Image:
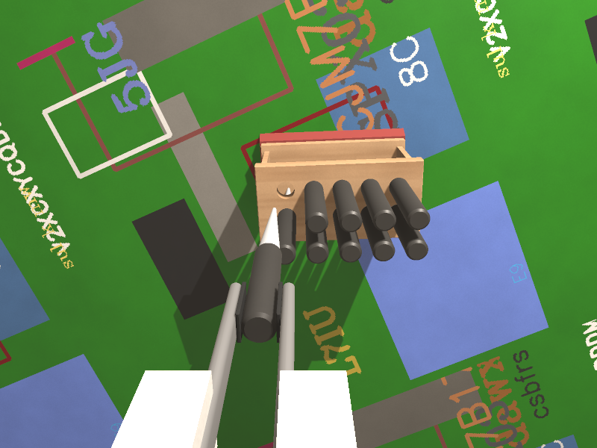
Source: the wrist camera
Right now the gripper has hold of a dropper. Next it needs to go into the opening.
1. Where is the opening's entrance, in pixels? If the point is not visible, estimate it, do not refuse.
x=285, y=190
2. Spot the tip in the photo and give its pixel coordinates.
x=274, y=209
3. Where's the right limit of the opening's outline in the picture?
x=294, y=191
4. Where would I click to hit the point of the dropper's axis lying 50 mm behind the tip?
x=268, y=257
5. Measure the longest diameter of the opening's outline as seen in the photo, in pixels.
18 px
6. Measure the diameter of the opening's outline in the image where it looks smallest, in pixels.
17 px
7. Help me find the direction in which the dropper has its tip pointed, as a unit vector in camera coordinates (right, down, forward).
[0.00, -0.37, 0.93]
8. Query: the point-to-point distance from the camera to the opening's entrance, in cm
25.9 cm
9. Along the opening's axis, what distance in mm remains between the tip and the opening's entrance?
35.0 mm
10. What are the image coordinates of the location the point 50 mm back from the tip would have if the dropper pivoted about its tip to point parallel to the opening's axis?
x=268, y=257
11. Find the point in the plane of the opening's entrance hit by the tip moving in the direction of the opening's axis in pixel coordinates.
x=277, y=186
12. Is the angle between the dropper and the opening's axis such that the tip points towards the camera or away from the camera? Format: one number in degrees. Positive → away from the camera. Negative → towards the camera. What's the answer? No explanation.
0
